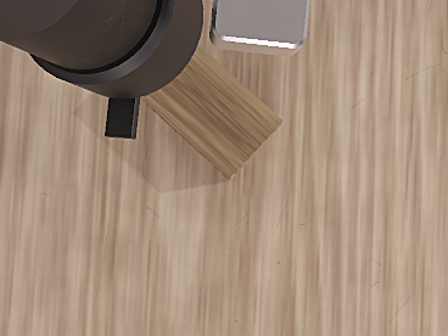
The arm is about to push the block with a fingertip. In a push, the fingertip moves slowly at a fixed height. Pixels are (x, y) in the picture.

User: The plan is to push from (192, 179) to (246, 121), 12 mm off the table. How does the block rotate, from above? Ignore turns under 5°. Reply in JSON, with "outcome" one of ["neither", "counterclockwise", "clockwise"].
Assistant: {"outcome": "counterclockwise"}
